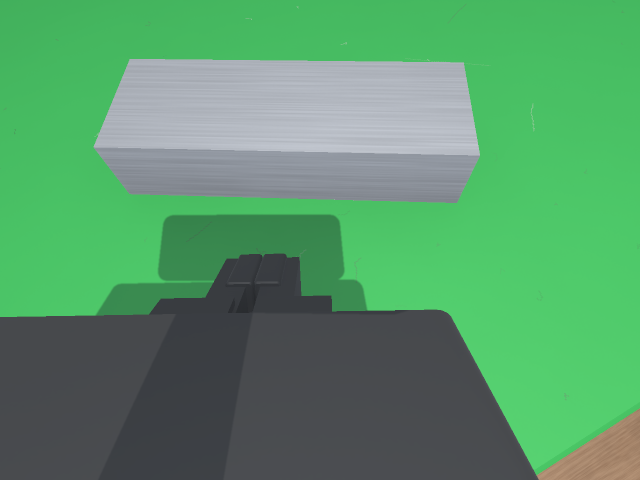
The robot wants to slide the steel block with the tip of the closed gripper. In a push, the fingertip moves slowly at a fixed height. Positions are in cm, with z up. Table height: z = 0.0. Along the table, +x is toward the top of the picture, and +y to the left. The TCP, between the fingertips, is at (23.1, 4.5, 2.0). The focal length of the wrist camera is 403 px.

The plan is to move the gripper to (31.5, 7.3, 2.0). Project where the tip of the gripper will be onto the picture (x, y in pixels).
(218, 115)

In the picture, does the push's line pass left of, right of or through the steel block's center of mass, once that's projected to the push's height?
Left of it

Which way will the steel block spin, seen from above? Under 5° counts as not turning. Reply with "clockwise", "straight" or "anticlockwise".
clockwise

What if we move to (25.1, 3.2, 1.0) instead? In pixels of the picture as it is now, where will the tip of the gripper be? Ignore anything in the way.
(303, 244)

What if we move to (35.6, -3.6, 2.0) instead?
(440, 51)

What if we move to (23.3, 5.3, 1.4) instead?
(248, 282)

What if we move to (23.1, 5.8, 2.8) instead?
(224, 270)

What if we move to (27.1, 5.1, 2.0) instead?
(258, 190)

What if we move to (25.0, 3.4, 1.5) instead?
(298, 239)
